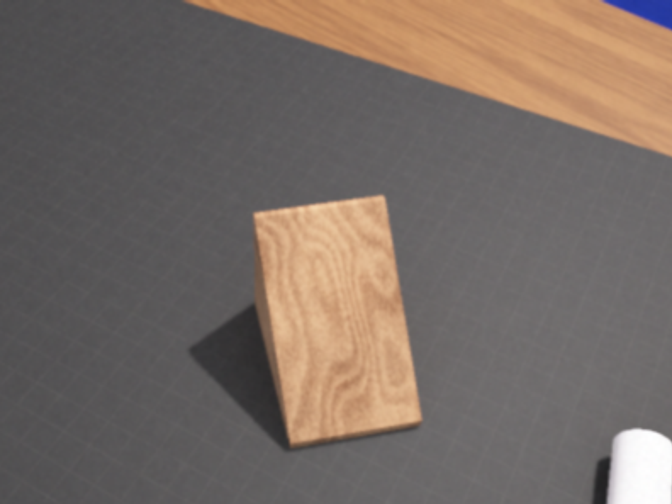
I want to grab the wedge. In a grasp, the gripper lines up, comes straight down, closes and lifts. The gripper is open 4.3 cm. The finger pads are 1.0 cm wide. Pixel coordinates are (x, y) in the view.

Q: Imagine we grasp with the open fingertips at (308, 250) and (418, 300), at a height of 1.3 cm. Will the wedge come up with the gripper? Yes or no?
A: No
